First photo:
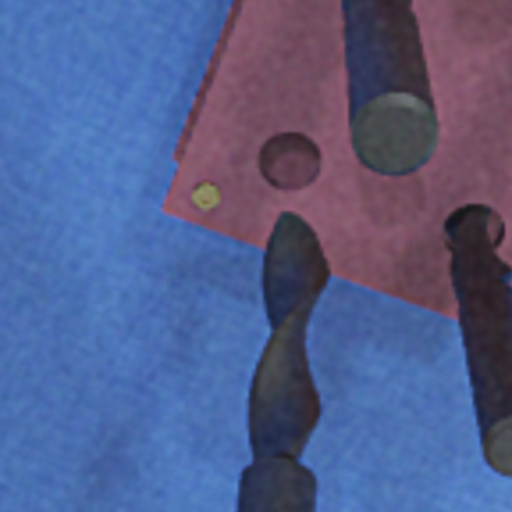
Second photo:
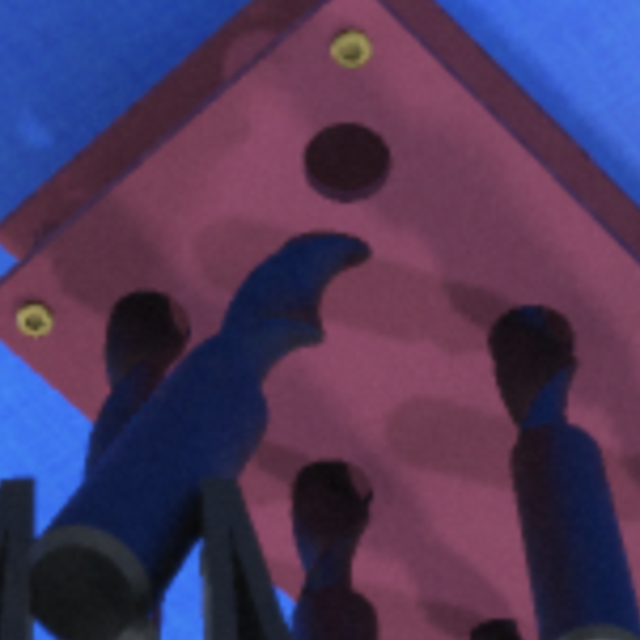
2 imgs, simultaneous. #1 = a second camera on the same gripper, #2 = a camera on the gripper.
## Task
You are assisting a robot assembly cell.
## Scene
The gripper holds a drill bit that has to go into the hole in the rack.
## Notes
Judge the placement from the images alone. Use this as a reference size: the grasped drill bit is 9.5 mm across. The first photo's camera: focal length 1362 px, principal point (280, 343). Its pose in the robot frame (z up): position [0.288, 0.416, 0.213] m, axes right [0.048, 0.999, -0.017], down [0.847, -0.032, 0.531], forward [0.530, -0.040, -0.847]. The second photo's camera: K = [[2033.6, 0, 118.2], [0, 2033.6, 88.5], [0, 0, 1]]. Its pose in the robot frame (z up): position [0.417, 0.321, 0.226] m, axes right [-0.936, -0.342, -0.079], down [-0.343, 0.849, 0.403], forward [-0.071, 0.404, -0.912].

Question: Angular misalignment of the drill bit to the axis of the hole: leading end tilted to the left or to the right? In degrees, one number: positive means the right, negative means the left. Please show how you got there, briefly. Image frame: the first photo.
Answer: Leading end at (299, 232)
30 mm back along its center line: (285, 398)
If it were straight, that would be at (298, 347)
The difference has a component of 11.7 px to the left
At about 8.04 px/mm, that's 11.7 / 8.04 = 1.5 mm
Its rear end leans asin(1.5 / 30) = 3° that way, so its leading end points to the right
Final answer: 3
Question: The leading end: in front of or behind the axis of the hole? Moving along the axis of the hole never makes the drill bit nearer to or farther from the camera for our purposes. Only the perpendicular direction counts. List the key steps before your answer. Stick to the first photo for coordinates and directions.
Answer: The first photo: leading end at (299, 232), hole at (289, 161)
The second photo: leading end at (326, 250), hole at (346, 163)
Let g be the gap along the axis, d the offset away from the first photo's camera, and s the offset to the right in the first photo
s ≈ 1.6 mm
In the first photo it looks 9.8 mm out along the axis: 0.42 g + 0.91 d - 0.01 s = 9.8
In the second photo it looks 8.8 mm out along the axis: 0.44 g - 0.43 d + 0.79 s = 8.8
Solving: g = 19.1 mm, d = 2.0 mm
Final answer: behind
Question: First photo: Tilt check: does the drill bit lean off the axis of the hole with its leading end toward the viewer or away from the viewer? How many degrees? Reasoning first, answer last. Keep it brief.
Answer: If it were straight, the drill bit would be seen about 27° from end-on
It's seen about 44° from end-on
Its rear end leans 44 - 27 = 17° away from the viewer, so its leading end points toward the viewer
Final answer: toward, 17 degrees
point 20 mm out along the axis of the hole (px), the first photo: (288, 222)
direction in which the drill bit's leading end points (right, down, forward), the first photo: [0.07, -0.75, 0.66]
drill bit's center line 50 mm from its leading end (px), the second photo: (189, 443)
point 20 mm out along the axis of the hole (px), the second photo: (351, 248)
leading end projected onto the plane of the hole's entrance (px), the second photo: (323, 168)
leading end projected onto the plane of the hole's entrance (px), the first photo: (300, 174)
